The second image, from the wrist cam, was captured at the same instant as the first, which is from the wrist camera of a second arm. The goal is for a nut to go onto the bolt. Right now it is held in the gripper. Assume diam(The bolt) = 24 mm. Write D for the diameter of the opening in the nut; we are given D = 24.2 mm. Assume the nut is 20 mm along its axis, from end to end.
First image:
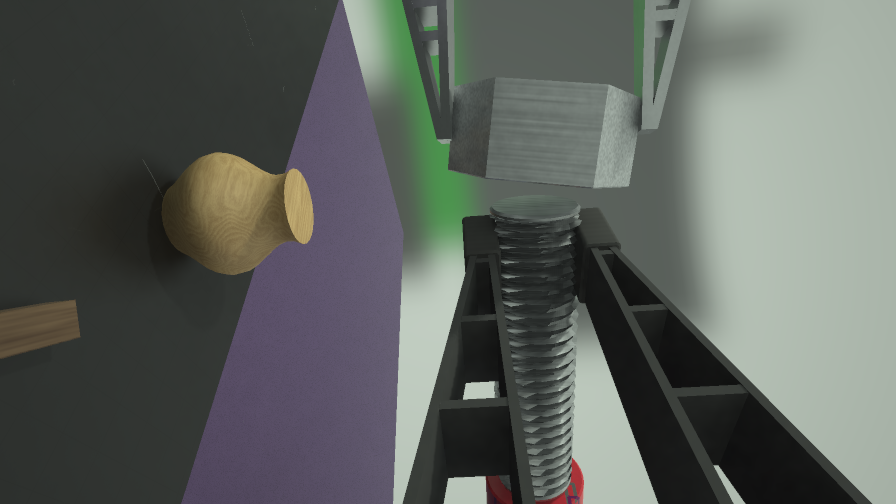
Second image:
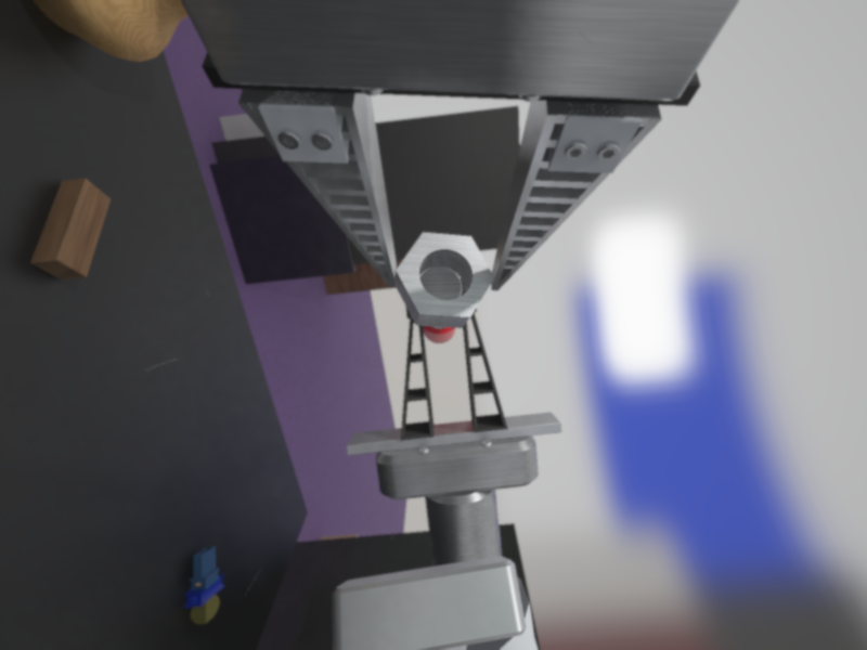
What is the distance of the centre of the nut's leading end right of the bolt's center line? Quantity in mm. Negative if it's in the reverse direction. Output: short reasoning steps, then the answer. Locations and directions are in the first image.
Leading end at (535, 178), bolt at (534, 204)
Gap along the axis ≈ 7.2 mm
Pushed straight on, it lands at (535, 206)
Its miss has a component of 1.5 px right
Scale that way ≈ 3.98 px/mm
Offset = 1.5 / 3.98 = 0.4 mm
So: +0.4
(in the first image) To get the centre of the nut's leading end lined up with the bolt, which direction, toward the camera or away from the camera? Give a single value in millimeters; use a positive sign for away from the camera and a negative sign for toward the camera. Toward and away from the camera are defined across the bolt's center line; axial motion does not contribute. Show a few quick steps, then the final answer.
The first image: leading end at (535, 178), bolt at (534, 204)
The second image: leading end at (440, 289), bolt at (439, 287)
Let g be the gap along the axis, d the offset away from the first image's camera, and s the offset to the right in the first image
s ≈ 0.4 mm
In the first image it looks 6.4 mm out along the axis: 0.97 g + 0.24 d = 6.4
In the second image it looks -0.8 mm out along the axis: 0.21 g + 0.98 d - 0.04 s = -0.8
Solving: g = 7.2 mm, d = -2.3 mm
So: +2.3
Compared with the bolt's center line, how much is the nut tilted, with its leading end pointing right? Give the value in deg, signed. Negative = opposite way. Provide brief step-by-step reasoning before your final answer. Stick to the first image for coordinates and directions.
Leading end at (535, 178)
20 mm back along its center line: (546, 94)
If it were straight, that would be at (536, 93)
The difference has a component of 10.3 px right
At about 4.33 px/mm, that's 10.3 / 4.33 = 2.4 mm
Its tail end leans asin(2.4 / 20) = 7° that way, so its leading end points left
So: -7
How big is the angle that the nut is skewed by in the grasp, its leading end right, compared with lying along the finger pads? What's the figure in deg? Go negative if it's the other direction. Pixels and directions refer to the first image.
-7
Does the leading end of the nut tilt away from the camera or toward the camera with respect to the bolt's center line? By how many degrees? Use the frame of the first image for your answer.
8° toward
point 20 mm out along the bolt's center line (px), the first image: (534, 124)
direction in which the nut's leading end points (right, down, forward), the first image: [-0.08, 0.97, 0.22]
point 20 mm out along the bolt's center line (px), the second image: (439, 278)
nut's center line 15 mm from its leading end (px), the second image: (444, 278)
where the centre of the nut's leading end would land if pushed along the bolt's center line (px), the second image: (440, 292)
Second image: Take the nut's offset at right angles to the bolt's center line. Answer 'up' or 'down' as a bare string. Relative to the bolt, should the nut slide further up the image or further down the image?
up
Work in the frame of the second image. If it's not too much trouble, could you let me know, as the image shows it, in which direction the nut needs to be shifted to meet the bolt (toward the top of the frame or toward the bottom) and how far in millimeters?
Toward the top of the frame, 2.4 mm
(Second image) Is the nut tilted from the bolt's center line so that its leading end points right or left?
left
